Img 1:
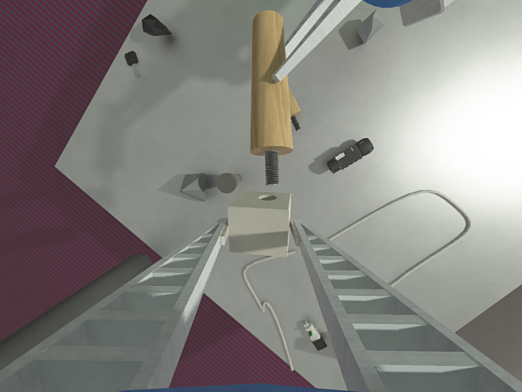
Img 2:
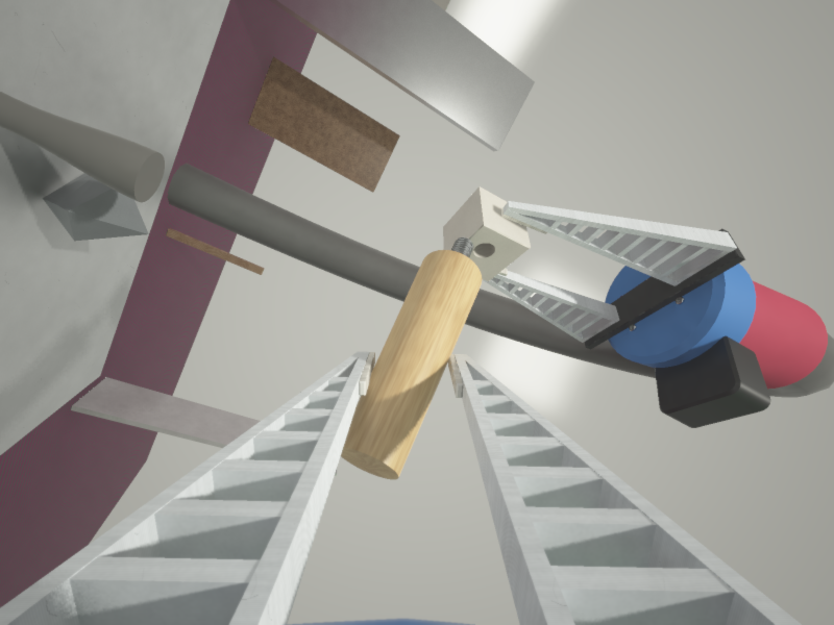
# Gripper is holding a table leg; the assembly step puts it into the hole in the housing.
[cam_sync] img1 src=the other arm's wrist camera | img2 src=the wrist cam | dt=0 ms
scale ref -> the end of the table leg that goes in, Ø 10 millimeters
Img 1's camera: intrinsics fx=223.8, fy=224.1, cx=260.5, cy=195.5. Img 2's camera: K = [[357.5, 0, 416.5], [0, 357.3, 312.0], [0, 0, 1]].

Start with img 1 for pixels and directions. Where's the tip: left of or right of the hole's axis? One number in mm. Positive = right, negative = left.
3.0

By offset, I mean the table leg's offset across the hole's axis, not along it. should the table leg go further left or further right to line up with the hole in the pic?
further left

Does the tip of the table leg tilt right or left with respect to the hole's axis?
Right

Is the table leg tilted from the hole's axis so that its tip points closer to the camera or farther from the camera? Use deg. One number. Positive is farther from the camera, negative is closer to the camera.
-20

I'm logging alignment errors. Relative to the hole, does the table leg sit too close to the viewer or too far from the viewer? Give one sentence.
It sits too far from the viewer.

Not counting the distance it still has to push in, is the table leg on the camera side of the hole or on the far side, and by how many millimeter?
On the far side, 14.2 mm.
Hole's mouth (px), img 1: (267, 197)
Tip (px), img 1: (272, 185)
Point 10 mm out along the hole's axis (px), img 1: (267, 182)
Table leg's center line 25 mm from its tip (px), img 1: (271, 149)
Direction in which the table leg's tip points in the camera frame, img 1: [0.03, 1.00, -0.04]
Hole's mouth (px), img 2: (484, 250)
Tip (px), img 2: (464, 244)
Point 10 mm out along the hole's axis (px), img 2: (486, 264)
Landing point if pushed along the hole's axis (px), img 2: (463, 238)
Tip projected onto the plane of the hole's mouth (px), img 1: (272, 191)

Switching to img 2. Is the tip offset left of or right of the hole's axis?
Left
